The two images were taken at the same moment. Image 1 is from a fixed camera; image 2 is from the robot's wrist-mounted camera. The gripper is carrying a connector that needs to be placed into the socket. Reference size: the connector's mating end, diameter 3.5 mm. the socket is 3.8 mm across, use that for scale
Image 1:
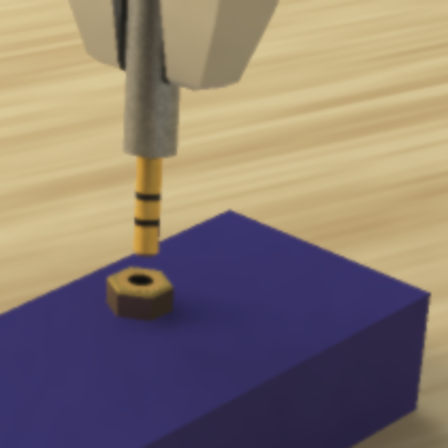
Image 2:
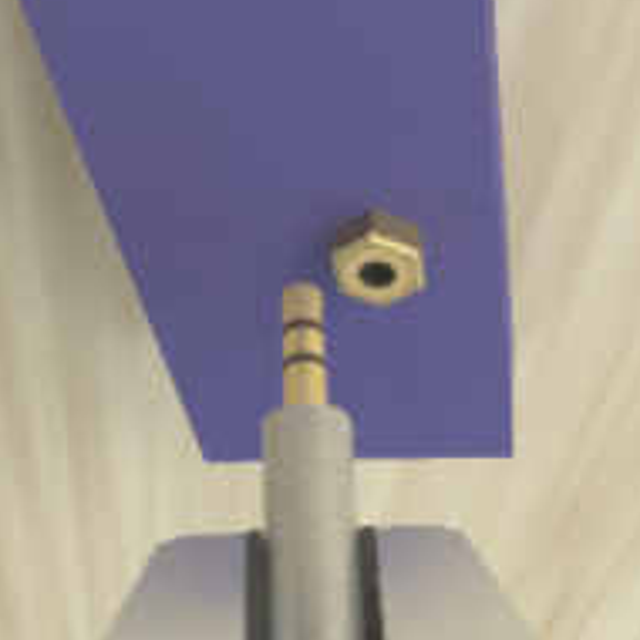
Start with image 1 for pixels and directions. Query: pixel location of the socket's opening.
(140, 280)

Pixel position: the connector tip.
(145, 254)

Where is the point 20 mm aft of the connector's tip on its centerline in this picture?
(151, 106)

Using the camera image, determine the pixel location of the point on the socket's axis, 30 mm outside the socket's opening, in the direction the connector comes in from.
(149, 75)

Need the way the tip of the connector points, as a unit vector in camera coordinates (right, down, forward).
[-0.07, 0.88, 0.46]

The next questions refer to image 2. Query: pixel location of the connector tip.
(301, 291)

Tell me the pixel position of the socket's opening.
(377, 274)

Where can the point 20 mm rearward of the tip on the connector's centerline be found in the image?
(309, 491)

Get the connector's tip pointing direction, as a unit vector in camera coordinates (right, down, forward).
[-0.05, -0.84, 0.54]

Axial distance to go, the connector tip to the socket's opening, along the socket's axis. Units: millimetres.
8 mm

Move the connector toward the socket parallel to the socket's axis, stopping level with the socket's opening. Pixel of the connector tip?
(310, 232)

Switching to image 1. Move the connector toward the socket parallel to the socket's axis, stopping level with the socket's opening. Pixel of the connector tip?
(143, 306)

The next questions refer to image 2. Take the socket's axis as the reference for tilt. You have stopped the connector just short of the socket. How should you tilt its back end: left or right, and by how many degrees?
Left, 9°

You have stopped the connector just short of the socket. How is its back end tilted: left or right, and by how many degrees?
Right, 9°

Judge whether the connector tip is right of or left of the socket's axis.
Left

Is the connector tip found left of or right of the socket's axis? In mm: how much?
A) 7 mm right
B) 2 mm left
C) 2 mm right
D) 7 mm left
D

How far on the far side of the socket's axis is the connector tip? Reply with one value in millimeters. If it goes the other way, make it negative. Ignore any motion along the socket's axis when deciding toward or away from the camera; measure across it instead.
-4

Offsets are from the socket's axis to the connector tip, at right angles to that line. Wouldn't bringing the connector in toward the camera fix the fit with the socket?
No

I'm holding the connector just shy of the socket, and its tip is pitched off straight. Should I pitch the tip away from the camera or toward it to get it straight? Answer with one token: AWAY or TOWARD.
AWAY

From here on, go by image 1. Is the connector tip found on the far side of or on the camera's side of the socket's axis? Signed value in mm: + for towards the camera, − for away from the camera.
8

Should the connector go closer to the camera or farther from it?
Farther
